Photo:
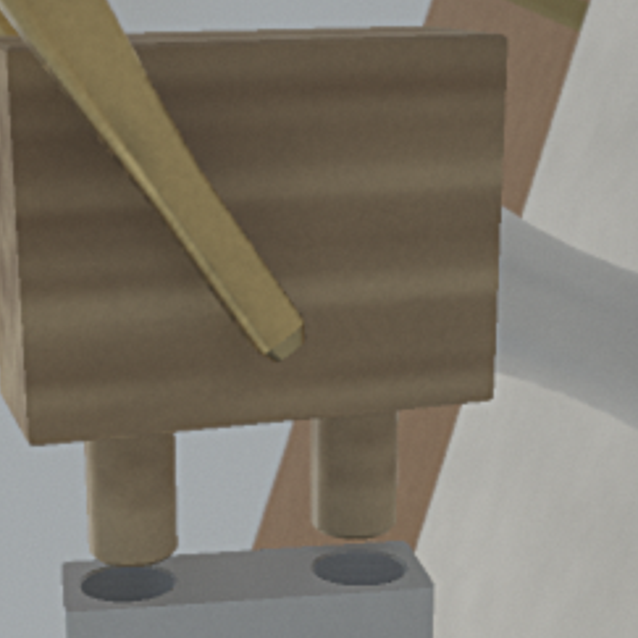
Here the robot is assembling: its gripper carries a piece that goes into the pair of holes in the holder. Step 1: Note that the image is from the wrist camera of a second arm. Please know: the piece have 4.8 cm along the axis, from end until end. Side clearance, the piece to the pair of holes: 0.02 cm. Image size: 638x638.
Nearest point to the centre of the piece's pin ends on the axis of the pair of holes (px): (244, 553)
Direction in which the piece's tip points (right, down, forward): [0.01, 0.95, 0.31]
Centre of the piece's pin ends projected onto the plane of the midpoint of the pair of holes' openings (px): (246, 560)
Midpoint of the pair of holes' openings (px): (244, 574)
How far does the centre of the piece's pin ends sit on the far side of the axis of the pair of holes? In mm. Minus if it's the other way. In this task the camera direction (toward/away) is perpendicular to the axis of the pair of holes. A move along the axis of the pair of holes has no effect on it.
3.7
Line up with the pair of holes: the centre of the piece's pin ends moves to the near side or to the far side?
Near side
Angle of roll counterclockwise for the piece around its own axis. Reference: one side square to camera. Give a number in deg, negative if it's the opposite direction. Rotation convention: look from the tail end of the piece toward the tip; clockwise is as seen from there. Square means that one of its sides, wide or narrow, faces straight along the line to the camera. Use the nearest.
17
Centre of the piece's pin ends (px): (245, 539)
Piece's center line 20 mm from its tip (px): (243, 342)
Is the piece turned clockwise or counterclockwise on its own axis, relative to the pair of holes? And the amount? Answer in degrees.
Counterclockwise, 9 degrees
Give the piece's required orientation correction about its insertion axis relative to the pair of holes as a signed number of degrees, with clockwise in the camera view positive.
9°
